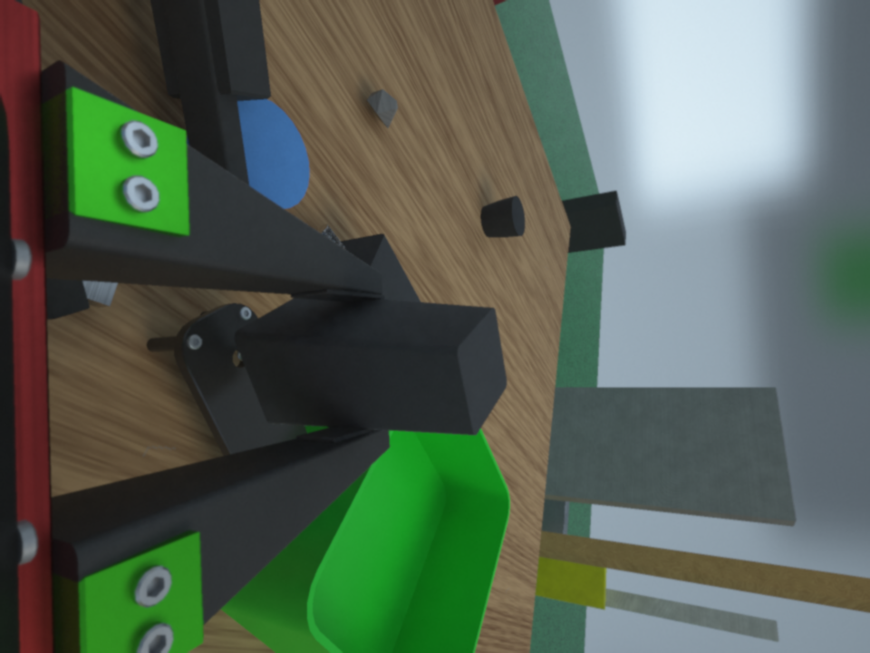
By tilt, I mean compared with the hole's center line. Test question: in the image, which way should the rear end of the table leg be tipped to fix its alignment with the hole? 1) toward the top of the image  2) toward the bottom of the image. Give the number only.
1
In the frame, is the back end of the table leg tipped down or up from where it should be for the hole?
down
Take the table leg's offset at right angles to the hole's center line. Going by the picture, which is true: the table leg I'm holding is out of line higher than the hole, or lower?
higher
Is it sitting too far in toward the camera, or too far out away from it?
Too far in toward the camera
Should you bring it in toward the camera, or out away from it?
Out away from it
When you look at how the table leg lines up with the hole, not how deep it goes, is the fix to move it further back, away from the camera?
Yes
